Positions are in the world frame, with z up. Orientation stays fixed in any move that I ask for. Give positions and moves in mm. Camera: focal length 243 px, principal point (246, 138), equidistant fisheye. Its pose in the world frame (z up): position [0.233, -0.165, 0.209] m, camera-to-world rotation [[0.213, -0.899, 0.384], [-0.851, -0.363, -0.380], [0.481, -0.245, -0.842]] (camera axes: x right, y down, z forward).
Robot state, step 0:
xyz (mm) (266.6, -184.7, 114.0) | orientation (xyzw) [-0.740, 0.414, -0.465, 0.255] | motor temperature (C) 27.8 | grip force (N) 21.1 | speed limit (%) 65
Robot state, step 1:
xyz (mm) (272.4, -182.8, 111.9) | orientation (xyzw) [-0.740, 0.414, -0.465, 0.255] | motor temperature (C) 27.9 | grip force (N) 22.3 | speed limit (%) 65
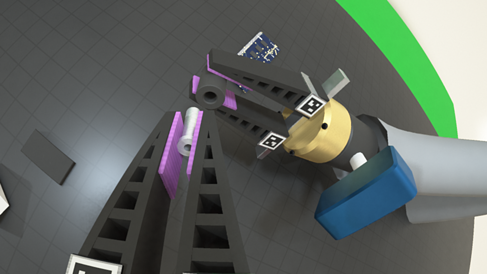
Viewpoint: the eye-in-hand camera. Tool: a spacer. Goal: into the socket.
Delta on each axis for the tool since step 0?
(5.8, 1.9, -2.1)
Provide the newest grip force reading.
22.3 N
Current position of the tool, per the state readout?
(272.4, -182.8, 111.9)
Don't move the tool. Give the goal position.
(272.4, -182.8, 111.9)
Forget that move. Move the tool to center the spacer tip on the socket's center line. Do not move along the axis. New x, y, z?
(271.1, -190.6, 109.1)
